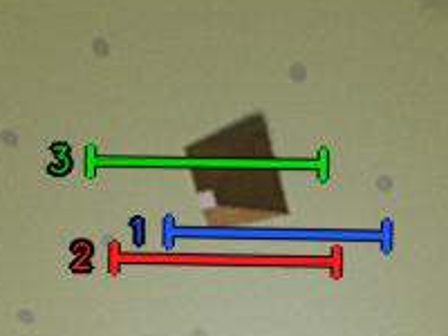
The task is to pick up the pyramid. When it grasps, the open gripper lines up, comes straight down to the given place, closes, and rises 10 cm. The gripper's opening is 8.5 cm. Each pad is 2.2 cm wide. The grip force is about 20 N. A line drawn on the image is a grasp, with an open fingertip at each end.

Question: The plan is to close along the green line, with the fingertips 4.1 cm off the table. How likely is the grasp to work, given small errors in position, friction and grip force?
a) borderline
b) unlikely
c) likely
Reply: c
